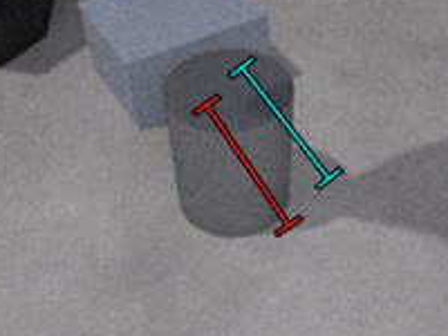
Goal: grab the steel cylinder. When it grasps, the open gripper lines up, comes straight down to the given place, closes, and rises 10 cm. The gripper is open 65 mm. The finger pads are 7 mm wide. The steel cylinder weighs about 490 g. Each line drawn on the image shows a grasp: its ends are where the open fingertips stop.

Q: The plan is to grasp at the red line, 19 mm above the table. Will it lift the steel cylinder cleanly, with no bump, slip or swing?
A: Yes
